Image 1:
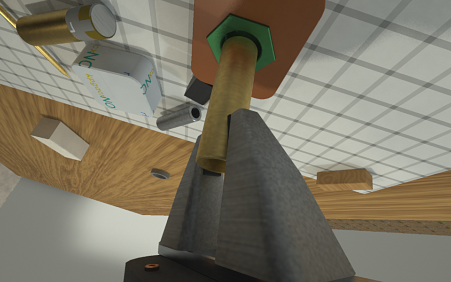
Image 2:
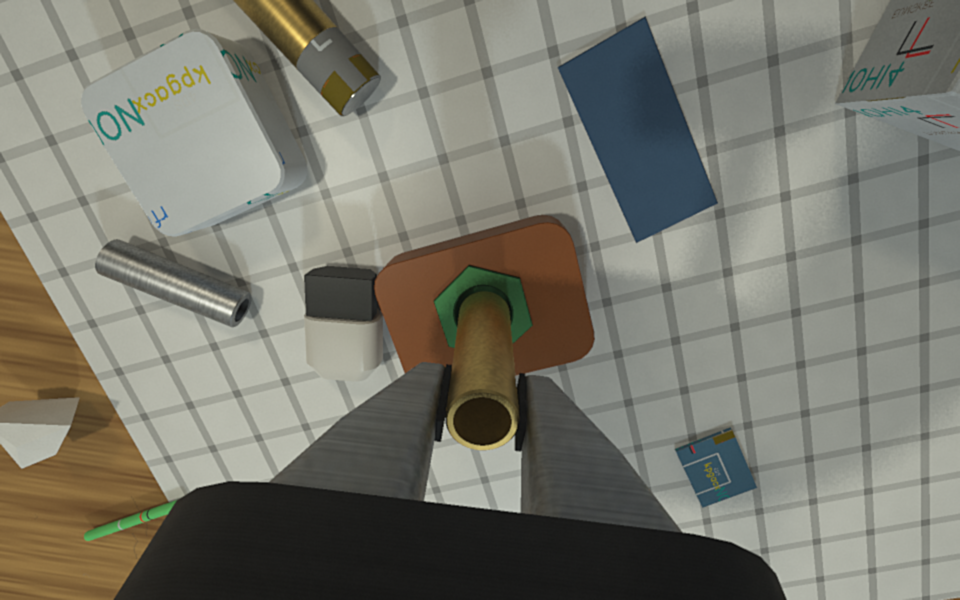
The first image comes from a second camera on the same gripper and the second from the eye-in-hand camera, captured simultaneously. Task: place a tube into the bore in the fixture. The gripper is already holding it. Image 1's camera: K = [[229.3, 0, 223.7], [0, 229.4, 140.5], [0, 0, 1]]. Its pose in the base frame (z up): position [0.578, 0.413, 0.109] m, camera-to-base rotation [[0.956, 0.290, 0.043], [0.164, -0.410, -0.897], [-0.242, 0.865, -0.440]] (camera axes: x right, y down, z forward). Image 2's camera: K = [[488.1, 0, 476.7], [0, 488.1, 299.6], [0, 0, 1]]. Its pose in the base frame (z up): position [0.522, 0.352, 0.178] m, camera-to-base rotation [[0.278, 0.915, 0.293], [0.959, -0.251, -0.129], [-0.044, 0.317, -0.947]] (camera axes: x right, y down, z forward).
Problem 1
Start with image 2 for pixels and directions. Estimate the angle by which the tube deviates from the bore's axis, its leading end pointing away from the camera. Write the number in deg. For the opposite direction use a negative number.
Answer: -4
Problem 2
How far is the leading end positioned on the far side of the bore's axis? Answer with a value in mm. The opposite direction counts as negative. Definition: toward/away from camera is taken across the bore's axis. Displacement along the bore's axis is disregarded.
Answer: -0.4
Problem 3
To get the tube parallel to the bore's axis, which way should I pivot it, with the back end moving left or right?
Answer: left
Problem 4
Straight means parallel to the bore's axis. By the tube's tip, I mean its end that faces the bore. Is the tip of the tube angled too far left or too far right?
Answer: Too far left
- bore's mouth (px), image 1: (240, 49)
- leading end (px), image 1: (239, 51)
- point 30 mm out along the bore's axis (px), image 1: (226, 97)
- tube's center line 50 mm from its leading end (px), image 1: (222, 143)
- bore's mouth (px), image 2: (483, 313)
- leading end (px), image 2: (484, 314)
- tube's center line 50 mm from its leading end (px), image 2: (482, 398)
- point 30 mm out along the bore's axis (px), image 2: (479, 349)
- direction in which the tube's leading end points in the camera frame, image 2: [0.02, -0.39, 0.92]
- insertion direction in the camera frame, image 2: [0.04, -0.32, 0.95]
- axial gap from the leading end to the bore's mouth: 2.0 mm
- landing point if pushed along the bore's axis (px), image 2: (484, 312)
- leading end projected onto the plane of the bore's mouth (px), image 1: (240, 48)
